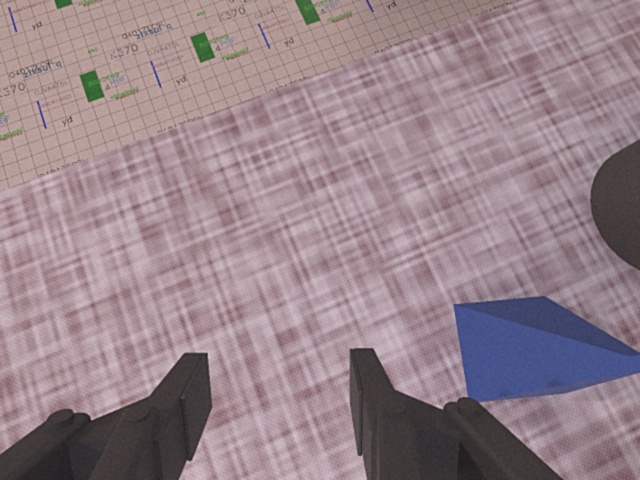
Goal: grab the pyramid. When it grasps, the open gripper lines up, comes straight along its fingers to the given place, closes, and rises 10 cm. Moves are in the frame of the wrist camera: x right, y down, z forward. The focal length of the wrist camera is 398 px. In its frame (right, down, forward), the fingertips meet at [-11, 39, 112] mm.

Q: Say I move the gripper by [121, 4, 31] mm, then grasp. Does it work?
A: Yes
